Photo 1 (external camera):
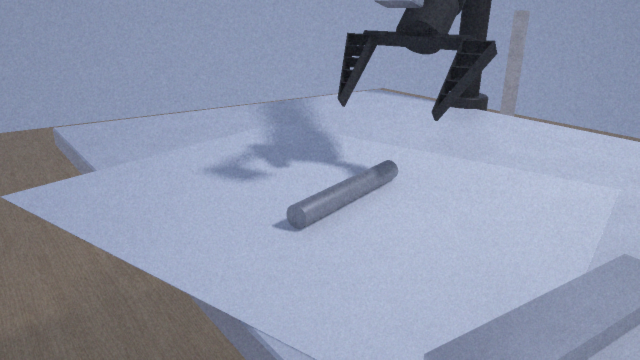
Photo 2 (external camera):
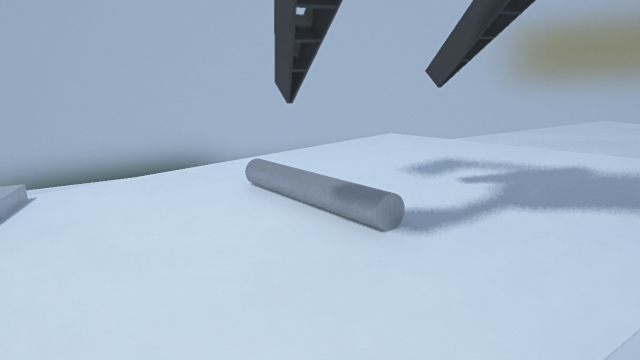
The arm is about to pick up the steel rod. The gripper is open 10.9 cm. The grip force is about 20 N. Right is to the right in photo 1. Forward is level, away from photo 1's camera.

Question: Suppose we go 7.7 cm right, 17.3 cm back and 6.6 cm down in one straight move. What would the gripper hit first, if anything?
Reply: Nothing
